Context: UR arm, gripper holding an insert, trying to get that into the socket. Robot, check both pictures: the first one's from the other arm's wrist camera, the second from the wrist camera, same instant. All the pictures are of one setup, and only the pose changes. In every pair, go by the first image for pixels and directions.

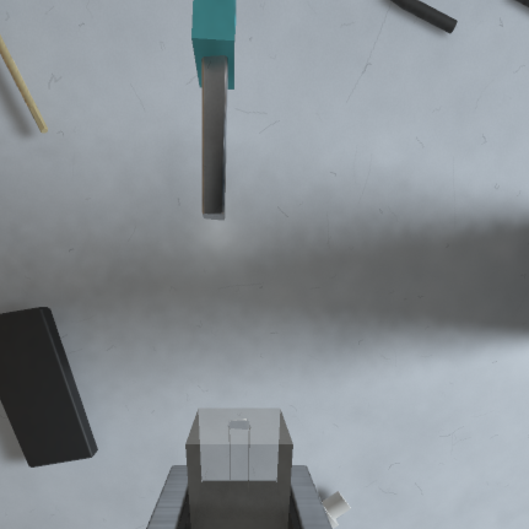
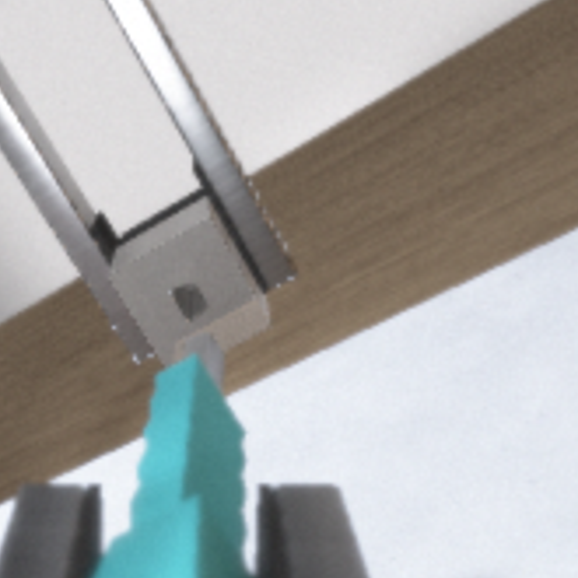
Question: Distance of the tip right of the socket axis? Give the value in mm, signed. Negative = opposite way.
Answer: -3
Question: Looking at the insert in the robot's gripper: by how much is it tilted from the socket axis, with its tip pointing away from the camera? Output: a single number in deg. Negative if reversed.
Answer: 0
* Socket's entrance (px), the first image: (239, 423)
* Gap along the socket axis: 27 mm

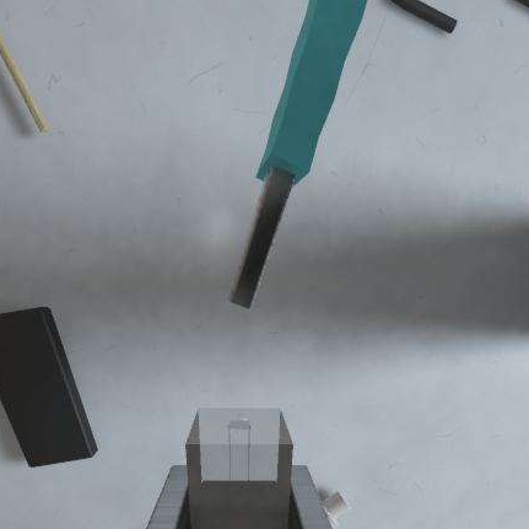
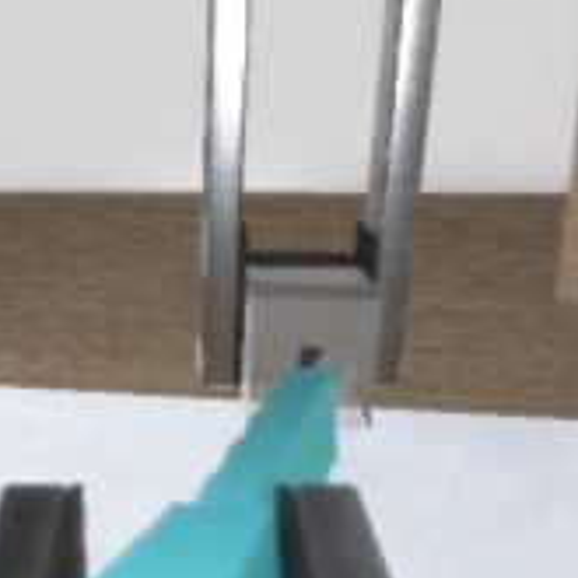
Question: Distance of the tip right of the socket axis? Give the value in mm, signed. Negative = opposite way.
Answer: 0
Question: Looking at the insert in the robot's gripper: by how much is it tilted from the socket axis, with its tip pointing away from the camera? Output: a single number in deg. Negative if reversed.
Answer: -1
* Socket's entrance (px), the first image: (239, 423)
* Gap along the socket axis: 17 mm

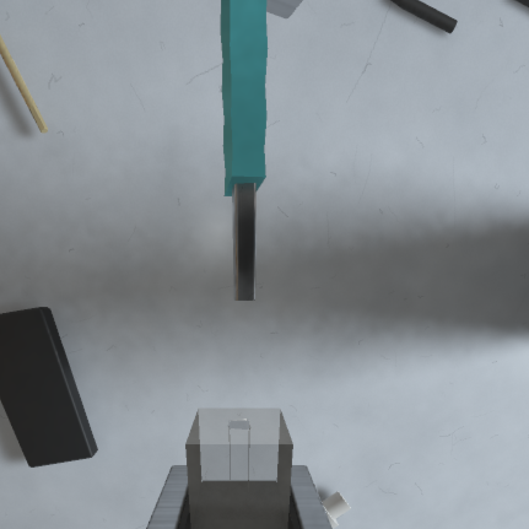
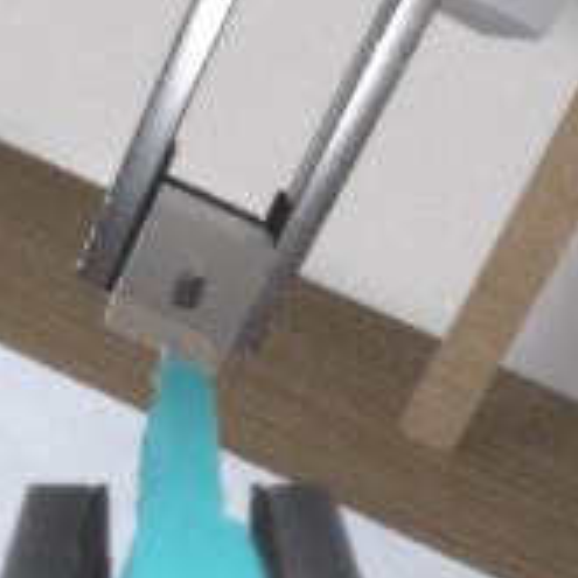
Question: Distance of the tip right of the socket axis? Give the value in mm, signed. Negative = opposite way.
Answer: 1
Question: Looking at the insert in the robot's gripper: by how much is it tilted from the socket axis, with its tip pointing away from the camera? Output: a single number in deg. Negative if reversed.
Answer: -1
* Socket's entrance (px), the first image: (239, 423)
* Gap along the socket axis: 18 mm
